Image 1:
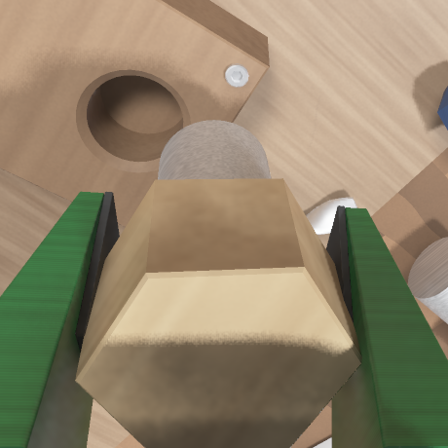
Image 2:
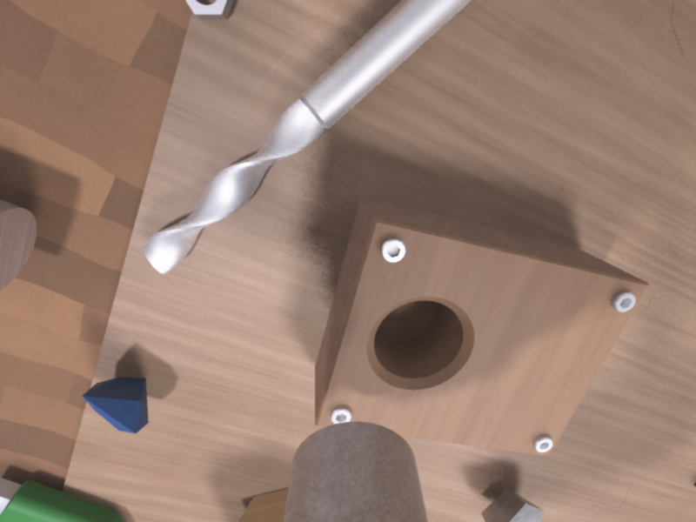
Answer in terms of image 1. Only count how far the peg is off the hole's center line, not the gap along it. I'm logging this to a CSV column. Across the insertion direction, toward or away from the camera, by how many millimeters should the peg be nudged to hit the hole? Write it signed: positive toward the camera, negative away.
-6.7
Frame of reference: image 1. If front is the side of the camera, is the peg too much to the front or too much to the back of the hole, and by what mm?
Too much to the front, 6.7 mm.
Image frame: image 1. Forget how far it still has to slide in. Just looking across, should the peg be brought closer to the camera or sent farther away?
farther away
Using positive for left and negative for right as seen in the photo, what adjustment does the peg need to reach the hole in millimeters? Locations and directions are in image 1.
+19.1 mm
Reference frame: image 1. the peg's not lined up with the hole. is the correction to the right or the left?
to the left
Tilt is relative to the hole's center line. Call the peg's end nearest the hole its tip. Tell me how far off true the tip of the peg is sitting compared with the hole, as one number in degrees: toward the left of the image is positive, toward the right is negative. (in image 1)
4°
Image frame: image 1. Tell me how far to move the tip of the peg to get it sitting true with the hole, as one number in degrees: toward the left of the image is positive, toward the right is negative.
-4°
